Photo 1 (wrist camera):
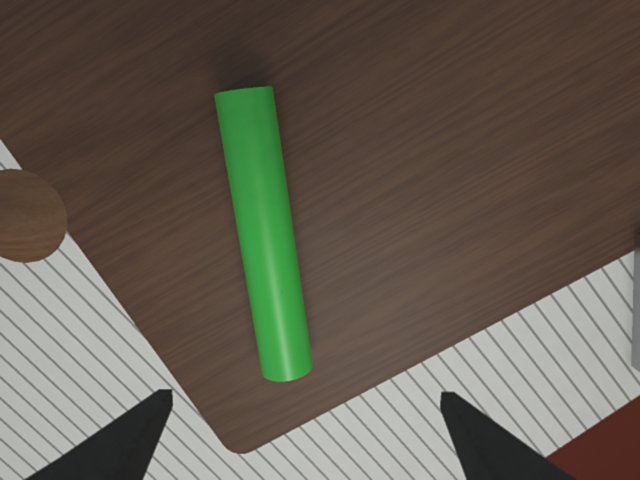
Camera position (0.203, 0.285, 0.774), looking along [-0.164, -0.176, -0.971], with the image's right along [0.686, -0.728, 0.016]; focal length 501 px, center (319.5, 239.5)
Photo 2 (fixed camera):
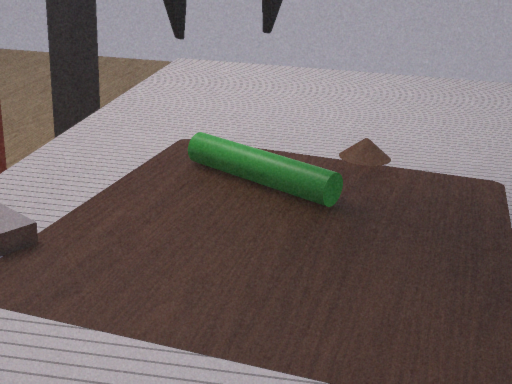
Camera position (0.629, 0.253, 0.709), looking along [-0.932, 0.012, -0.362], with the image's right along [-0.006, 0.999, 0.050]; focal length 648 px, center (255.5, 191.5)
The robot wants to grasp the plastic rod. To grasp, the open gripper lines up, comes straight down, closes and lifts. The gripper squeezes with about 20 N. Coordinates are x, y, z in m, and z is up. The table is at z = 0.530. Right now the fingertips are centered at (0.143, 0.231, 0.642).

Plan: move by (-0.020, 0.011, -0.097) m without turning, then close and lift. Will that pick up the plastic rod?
Yes.

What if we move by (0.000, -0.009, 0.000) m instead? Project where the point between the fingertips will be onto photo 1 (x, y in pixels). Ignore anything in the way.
(330, 417)

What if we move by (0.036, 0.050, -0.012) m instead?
(266, 187)

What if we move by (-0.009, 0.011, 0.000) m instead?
(259, 397)

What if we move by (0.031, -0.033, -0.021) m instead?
(440, 364)
